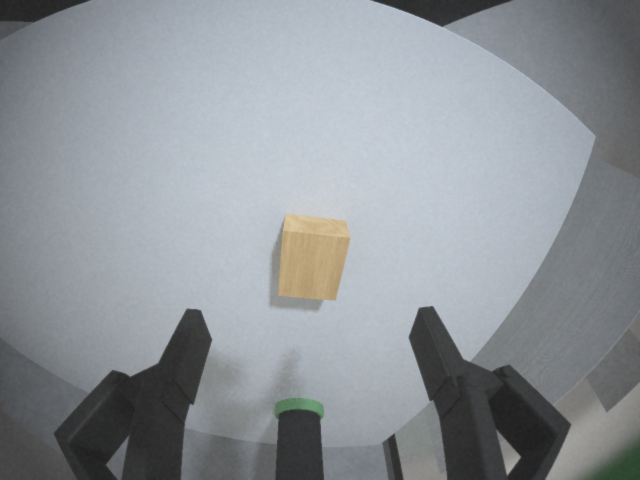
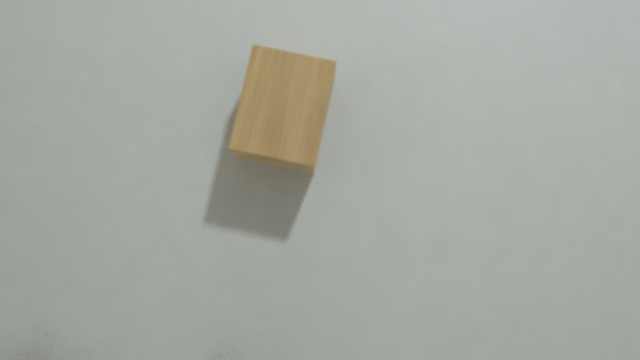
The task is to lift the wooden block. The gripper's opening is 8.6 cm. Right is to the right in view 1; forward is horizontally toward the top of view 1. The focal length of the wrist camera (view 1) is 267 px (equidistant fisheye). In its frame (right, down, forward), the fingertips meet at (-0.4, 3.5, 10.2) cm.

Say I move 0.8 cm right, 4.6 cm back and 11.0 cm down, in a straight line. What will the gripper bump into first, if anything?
Nothing

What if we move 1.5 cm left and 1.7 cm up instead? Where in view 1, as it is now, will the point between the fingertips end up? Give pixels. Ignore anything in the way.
(268, 364)

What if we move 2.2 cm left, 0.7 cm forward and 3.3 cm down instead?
(262, 266)

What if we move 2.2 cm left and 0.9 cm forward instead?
(252, 312)

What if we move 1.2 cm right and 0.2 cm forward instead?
(341, 324)

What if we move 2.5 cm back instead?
(311, 362)

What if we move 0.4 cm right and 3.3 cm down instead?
(316, 278)

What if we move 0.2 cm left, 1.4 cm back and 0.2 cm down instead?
(306, 345)

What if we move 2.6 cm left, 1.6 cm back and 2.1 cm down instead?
(258, 318)
